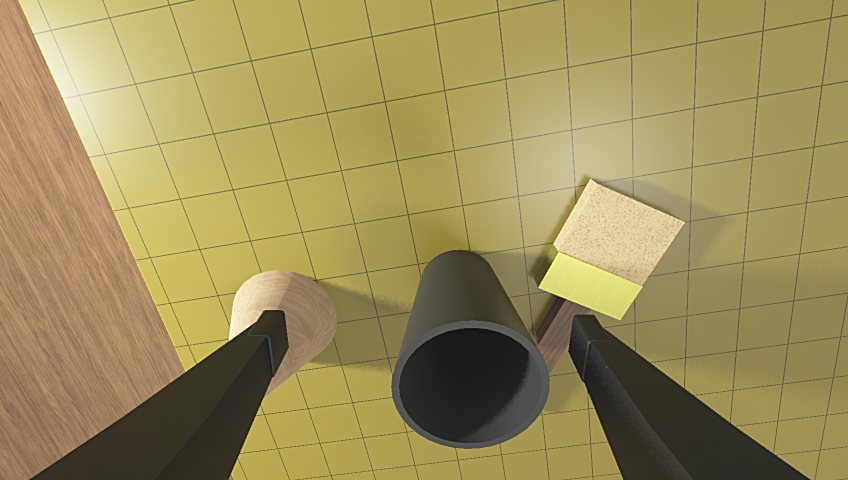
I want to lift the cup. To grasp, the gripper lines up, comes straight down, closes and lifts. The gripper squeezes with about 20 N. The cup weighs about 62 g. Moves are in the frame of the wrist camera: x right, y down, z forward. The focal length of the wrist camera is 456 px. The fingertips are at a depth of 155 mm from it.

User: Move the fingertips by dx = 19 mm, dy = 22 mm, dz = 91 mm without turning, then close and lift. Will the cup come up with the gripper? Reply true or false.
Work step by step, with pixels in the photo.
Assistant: Open fingertips: [373, 336] and [552, 339]
Their height above the table: 55 mm
Way in: clear.
The fingers overlap it by 45 mm from their tips.
Width at the pads: 67 mm
Once gripped, the pads press on it head-on.
Weight: about 62 g
Center of mass: [462, 325], 4 mm horizontally from the middle of where it's gripped
The pads can hold that.
Answer: true

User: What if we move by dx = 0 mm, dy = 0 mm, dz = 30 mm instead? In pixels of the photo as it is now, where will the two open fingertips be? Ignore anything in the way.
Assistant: [309, 315] and [546, 318]

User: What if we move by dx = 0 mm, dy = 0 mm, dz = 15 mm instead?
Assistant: [299, 321] and [557, 325]

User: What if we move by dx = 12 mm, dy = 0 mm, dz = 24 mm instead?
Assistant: [336, 317] and [581, 321]

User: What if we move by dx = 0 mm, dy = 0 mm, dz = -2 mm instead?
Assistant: [285, 330] and [572, 334]

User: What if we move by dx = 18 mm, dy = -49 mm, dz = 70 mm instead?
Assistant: [365, 203] and [560, 205]

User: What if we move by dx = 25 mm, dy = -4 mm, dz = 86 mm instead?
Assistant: [383, 289] and [566, 292]

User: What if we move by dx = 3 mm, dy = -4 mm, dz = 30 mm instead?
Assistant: [317, 304] and [555, 307]

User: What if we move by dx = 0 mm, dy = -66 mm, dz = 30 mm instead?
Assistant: [309, 151] and [546, 153]
